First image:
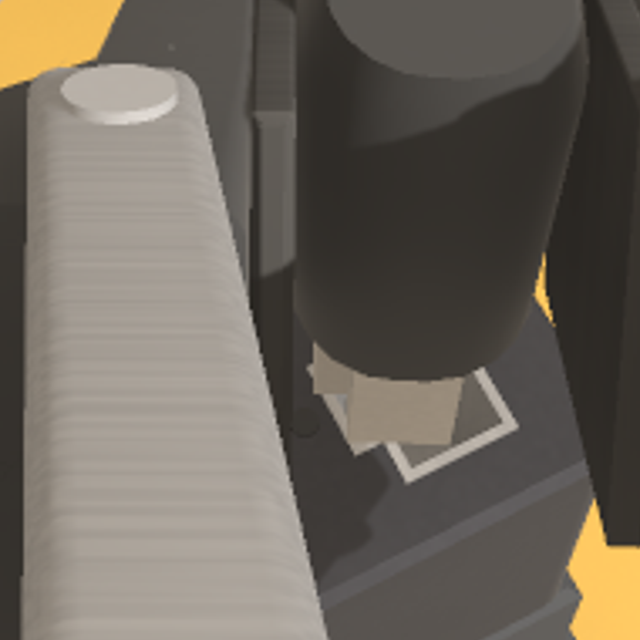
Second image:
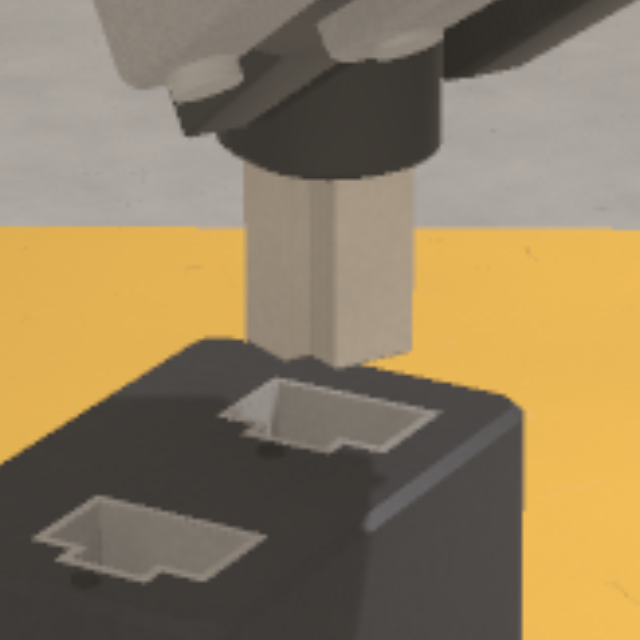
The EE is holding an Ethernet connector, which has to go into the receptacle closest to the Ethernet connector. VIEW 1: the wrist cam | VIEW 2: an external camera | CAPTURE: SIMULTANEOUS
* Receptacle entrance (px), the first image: (414, 370)
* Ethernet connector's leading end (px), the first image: (396, 361)
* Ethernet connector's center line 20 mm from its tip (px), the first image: (414, 221)
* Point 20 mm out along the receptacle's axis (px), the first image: (433, 240)
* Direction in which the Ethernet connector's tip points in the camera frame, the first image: [-0.01, 0.57, 0.82]
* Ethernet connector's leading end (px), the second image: (328, 337)
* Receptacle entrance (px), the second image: (328, 414)
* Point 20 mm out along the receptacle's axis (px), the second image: (327, 163)
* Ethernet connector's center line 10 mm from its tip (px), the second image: (327, 210)
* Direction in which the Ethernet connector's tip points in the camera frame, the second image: [0.07, 0.95, 0.30]
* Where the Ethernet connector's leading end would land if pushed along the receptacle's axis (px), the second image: (328, 430)
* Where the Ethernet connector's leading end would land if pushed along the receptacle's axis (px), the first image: (390, 404)
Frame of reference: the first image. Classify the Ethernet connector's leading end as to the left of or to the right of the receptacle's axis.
Left
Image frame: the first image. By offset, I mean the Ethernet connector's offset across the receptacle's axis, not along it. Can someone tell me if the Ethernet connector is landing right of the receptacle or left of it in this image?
It's landing left of it.
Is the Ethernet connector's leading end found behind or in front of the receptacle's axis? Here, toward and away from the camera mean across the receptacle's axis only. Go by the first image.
In front
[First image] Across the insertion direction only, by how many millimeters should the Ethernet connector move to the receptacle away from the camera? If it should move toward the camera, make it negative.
+3 mm
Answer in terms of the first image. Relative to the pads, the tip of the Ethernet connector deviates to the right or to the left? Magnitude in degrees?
0°
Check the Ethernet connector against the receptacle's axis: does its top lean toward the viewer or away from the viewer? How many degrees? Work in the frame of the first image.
0°
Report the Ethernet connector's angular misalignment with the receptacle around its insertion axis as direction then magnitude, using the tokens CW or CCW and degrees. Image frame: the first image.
CW 27
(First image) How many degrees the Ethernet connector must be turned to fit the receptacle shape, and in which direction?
27° counterclockwise
